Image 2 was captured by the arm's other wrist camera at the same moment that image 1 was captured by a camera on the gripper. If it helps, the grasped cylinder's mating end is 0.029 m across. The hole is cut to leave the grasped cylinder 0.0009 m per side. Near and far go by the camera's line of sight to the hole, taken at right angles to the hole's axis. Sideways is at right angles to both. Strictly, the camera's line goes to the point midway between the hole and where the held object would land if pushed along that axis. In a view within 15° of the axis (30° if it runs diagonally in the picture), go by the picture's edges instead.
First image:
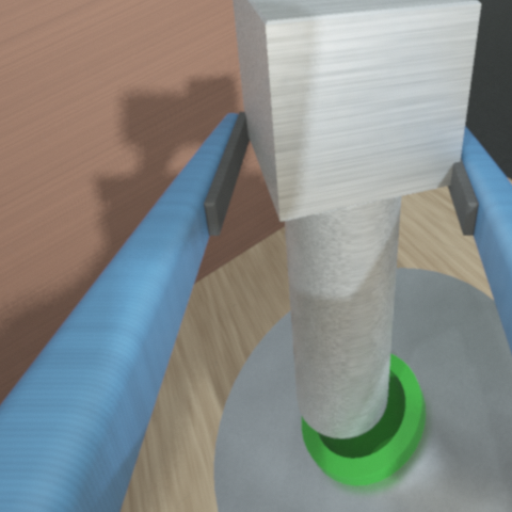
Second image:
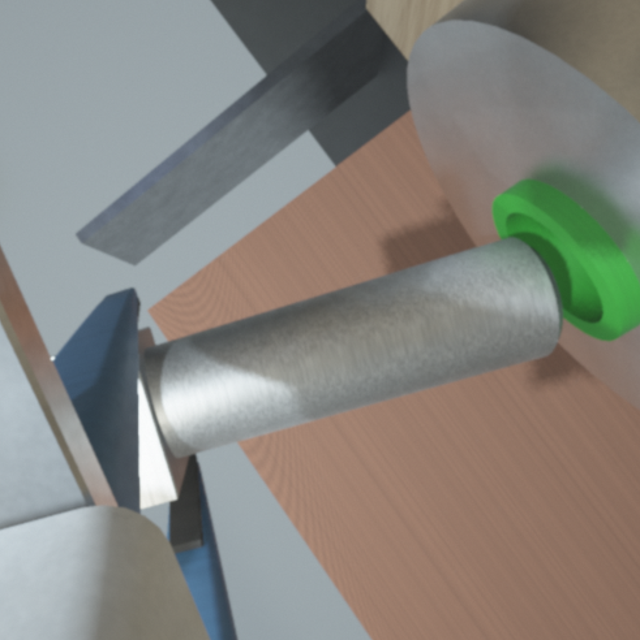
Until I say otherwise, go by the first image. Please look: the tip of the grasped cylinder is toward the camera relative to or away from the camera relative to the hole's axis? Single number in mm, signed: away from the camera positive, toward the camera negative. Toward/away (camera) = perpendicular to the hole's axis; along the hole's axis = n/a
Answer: 3

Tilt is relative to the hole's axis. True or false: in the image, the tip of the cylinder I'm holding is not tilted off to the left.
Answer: False

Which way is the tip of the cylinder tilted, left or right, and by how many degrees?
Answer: Left, 18 degrees

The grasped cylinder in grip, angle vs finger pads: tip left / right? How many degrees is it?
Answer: 0 deg
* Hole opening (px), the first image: [359, 406]
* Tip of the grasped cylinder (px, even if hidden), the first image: [342, 395]
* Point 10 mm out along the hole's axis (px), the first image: [349, 389]
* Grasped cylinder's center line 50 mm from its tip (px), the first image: [342, 282]
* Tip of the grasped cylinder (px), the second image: [531, 295]
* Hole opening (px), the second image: [551, 268]
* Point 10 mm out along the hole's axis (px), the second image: [511, 294]
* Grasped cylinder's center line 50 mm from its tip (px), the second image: [321, 356]
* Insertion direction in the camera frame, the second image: [0.79, -0.57, -0.24]
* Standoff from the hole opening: 6 mm
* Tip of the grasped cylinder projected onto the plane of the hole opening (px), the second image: [555, 280]
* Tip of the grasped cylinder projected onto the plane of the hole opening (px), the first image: [348, 406]

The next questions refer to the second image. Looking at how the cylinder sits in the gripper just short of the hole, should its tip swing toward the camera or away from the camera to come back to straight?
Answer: Its tip should swing 10° toward the camera.

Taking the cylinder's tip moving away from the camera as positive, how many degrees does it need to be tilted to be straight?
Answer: -10°
